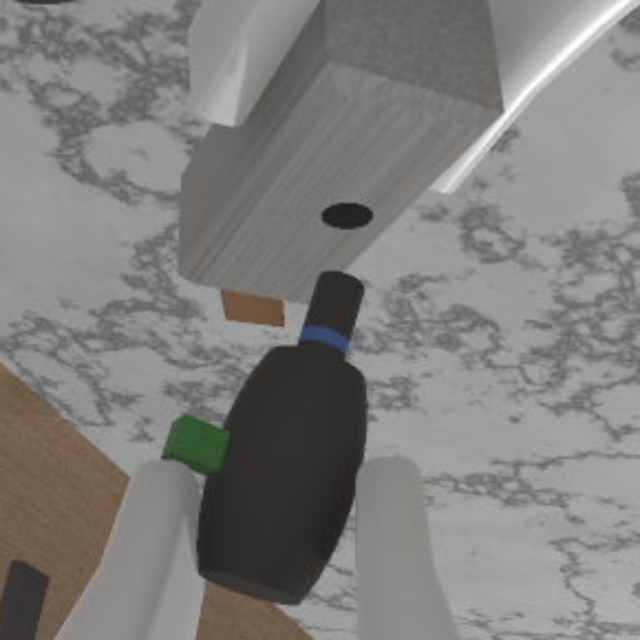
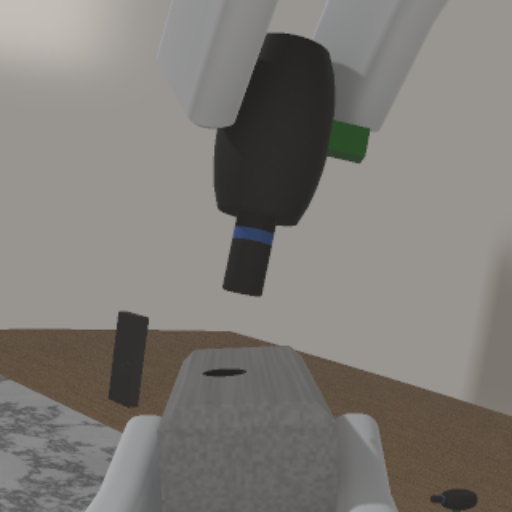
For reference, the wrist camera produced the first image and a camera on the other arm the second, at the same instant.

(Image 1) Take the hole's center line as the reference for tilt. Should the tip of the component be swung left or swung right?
It should be swung left.
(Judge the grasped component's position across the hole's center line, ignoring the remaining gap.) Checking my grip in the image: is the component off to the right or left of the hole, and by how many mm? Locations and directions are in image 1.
Left, 0.7 mm
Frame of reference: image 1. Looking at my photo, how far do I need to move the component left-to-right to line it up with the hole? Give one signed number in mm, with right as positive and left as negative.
+0.7 mm
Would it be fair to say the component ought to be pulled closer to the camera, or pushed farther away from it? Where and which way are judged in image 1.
pushed
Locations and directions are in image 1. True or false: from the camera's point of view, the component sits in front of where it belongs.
True
